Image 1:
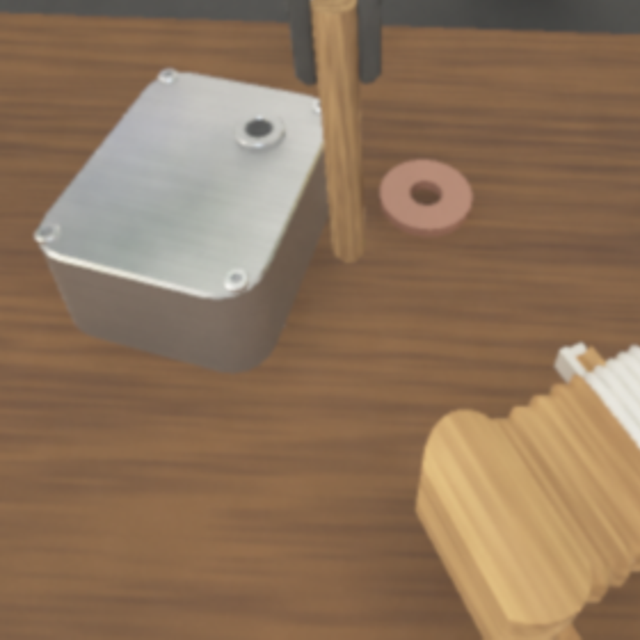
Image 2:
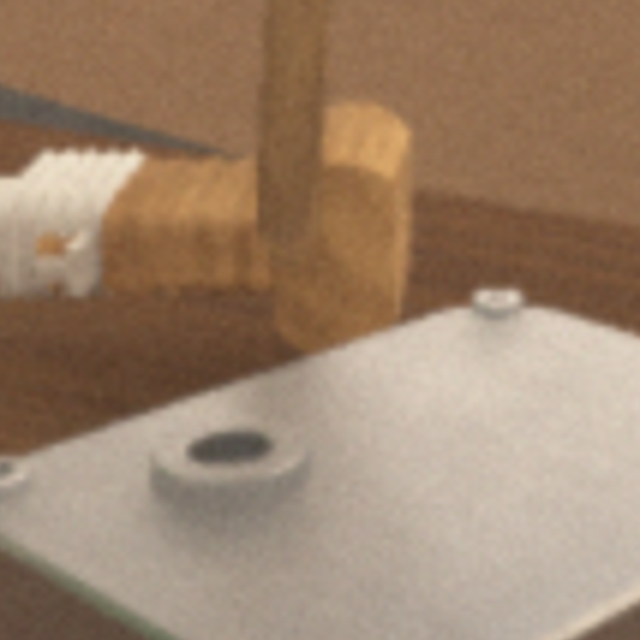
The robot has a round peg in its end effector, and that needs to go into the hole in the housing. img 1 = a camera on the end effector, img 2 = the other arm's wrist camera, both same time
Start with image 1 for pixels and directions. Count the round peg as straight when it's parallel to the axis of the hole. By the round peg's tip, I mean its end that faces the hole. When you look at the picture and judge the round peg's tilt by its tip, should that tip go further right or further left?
The tip should go further left.
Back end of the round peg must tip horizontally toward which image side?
Right
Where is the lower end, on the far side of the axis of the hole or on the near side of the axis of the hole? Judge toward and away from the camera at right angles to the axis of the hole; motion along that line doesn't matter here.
Near side
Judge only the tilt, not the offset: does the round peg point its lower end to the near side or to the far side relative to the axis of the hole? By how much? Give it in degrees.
3° to the far side
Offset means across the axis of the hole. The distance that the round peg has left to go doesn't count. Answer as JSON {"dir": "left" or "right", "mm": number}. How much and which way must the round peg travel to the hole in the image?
{"dir": "left", "mm": 22.4}
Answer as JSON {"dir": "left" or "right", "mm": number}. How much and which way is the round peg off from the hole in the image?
{"dir": "right", "mm": 22.4}
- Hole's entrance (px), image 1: (259, 127)
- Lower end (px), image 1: (349, 257)
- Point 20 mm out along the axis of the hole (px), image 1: (253, 75)
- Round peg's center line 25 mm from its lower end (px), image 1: (345, 194)
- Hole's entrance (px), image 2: (229, 446)
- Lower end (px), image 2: (286, 263)
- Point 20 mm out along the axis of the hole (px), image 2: (225, 248)
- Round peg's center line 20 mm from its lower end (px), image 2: (293, 109)
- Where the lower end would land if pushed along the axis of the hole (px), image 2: (286, 265)
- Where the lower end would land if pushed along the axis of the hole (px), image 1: (349, 258)
